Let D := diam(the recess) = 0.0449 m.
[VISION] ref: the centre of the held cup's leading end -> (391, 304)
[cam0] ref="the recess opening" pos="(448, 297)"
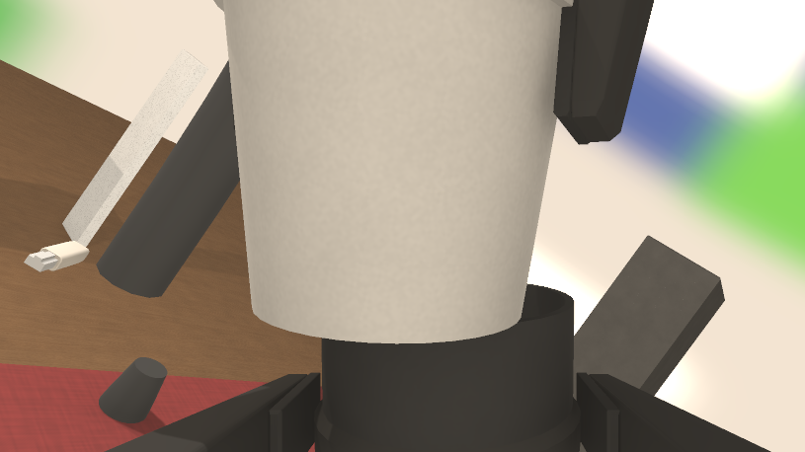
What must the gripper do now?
Tilt the held cup's tail end 3° left, pivoting on its leading end. Move the held cup 10.0 mm right and 16.8 mm farther from the camera. Then guide it straight in.
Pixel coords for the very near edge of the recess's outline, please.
(455, 324)
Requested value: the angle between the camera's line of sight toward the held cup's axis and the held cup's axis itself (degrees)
77°
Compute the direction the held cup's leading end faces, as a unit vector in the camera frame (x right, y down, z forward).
[-0.06, 0.99, 0.10]
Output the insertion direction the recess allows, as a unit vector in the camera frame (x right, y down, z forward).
[0.00, 1.00, 0.07]
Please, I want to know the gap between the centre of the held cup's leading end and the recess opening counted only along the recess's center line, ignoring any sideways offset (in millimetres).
2.1 mm
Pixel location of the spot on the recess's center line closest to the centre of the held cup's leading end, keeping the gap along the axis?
(448, 286)
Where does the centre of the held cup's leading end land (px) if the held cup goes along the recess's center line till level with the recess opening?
(391, 317)
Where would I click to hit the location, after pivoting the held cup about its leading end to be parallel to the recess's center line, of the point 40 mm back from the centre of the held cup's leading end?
(388, 50)
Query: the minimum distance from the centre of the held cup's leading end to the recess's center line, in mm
19.6 mm
